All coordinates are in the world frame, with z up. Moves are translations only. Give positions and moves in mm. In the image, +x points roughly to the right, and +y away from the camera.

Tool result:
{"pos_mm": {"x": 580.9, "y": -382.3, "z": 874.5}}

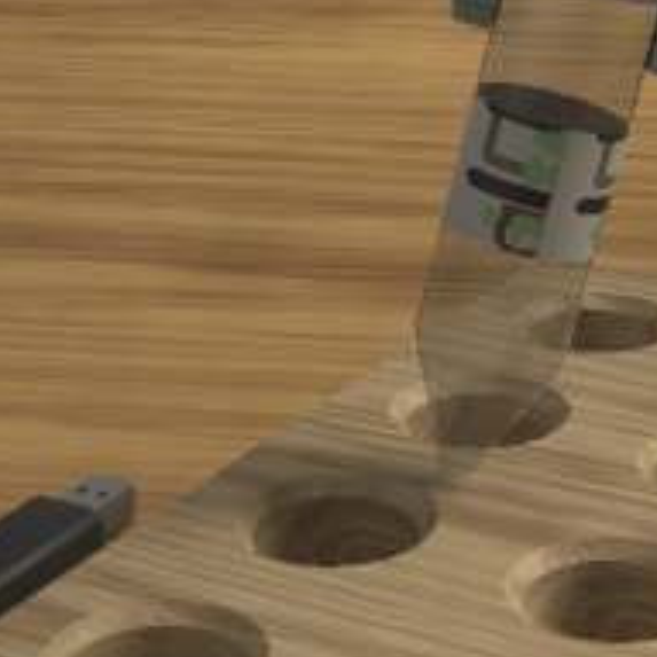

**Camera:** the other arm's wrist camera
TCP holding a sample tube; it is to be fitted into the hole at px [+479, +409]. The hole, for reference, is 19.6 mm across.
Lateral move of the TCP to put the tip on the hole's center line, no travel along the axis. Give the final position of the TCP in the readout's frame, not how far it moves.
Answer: {"x": 585.9, "y": -361.8, "z": 874.5}

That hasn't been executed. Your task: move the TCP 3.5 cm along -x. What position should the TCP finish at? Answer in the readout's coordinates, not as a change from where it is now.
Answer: {"x": 545.9, "y": -382.3, "z": 874.5}
